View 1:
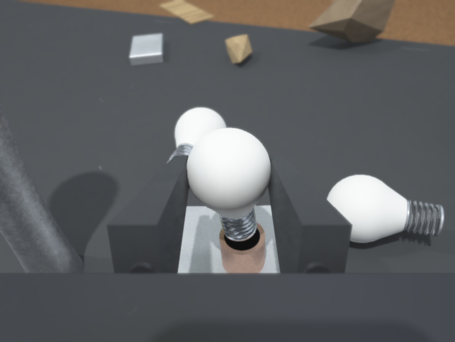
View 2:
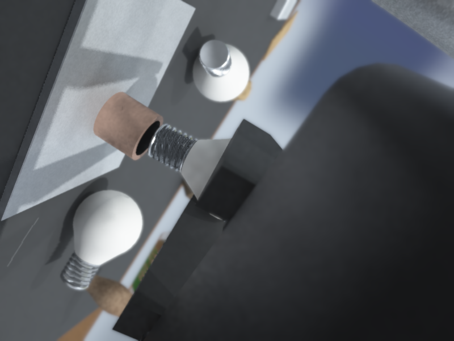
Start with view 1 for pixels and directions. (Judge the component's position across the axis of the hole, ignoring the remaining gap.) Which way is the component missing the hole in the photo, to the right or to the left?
It's missing it to the left.
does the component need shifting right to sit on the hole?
yes
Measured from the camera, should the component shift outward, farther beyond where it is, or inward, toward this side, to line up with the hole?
Inward
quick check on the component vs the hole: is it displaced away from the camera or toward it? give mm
away from the camera, 2 mm
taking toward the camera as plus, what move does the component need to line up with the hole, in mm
+2 mm
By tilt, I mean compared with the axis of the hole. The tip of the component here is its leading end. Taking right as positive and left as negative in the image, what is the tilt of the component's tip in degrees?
5.2°
